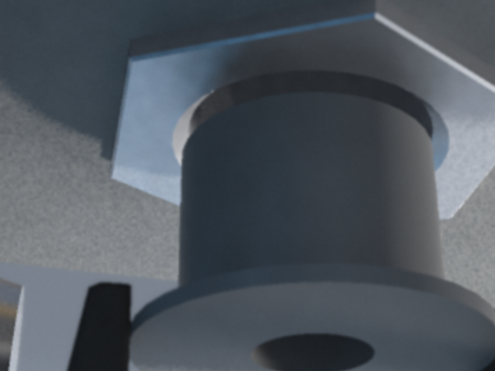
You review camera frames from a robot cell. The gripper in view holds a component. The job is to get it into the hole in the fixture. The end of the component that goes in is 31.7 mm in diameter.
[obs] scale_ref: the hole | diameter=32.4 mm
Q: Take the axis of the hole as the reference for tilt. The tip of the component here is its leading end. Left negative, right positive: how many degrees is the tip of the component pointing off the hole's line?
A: -1.9°

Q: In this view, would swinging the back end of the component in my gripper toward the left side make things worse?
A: No

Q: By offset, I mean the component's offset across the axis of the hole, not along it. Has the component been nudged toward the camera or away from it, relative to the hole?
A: Toward it
